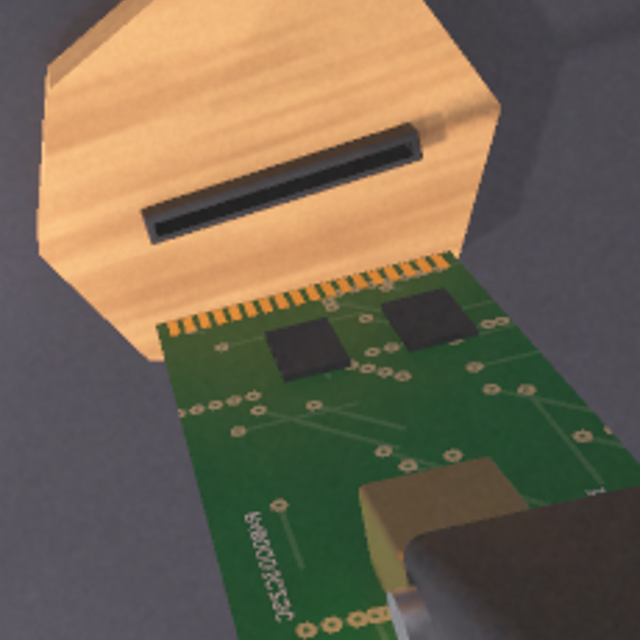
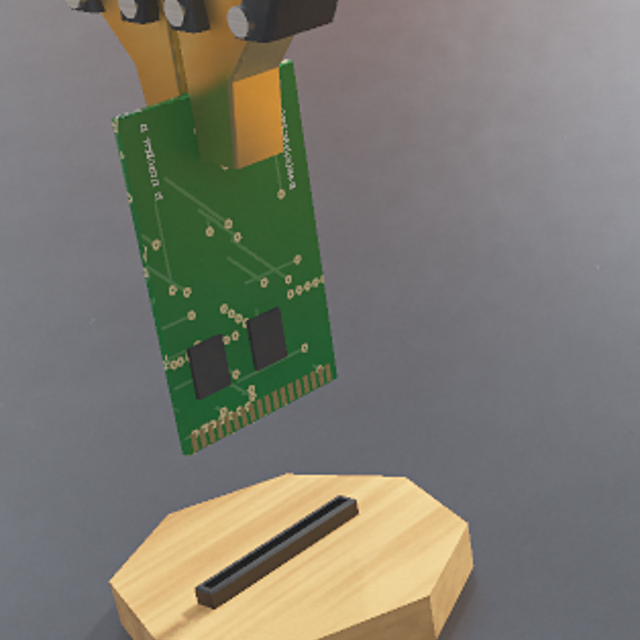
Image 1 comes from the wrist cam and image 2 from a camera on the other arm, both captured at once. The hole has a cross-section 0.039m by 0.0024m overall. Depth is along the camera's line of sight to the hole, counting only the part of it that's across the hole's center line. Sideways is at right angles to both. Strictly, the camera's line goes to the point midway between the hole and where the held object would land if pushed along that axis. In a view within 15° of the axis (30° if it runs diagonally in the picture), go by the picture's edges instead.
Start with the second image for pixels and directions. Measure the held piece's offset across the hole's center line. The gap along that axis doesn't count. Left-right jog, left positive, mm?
2 mm

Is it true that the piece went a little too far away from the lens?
Yes

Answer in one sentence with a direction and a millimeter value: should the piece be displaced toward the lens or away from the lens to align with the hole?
It should be displaced 3 mm toward the lens.

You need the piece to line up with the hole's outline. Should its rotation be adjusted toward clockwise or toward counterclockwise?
It should be adjusted toward counterclockwise.

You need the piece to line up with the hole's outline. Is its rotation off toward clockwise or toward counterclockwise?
It's off toward clockwise.

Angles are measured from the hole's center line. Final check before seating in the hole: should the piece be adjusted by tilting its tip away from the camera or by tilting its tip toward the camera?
It should be adjusted by tilting its tip 3.3° toward the camera.

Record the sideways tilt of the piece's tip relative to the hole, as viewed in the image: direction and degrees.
Left, 1.5°

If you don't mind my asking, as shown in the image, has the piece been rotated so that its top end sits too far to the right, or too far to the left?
Its top end sits 1.5° too far to the right.
